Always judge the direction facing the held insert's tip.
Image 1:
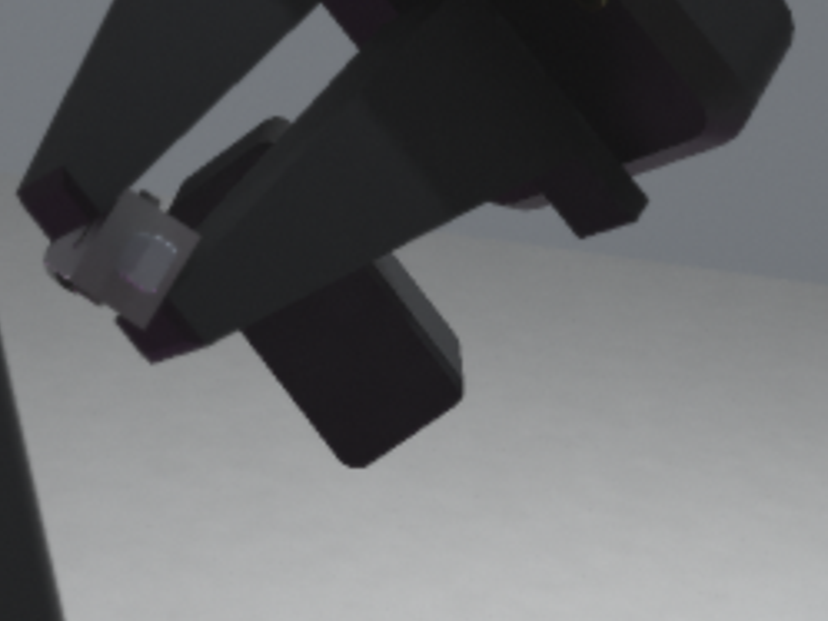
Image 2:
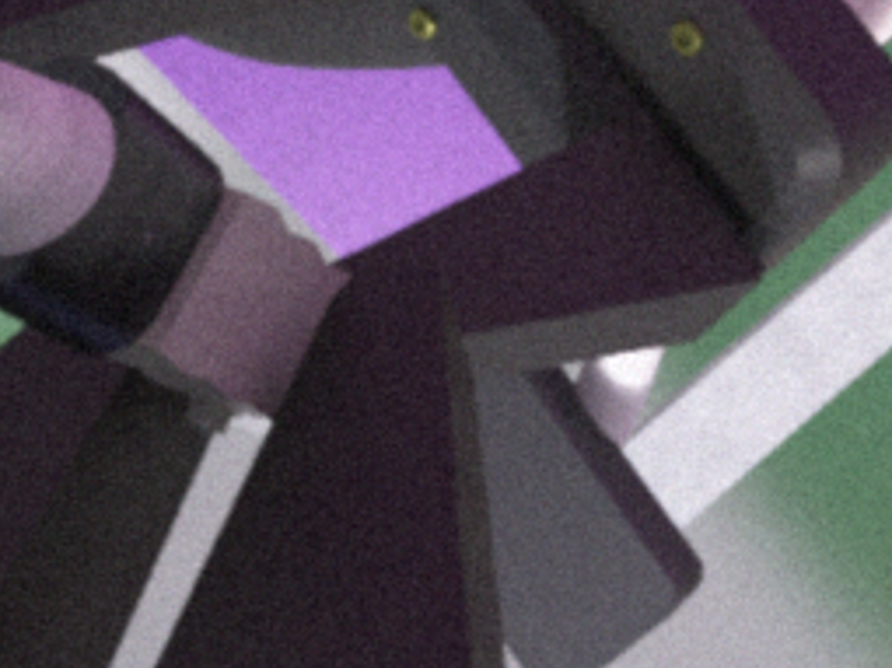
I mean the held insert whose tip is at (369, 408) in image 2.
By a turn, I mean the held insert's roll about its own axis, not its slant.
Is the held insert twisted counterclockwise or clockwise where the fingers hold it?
counterclockwise
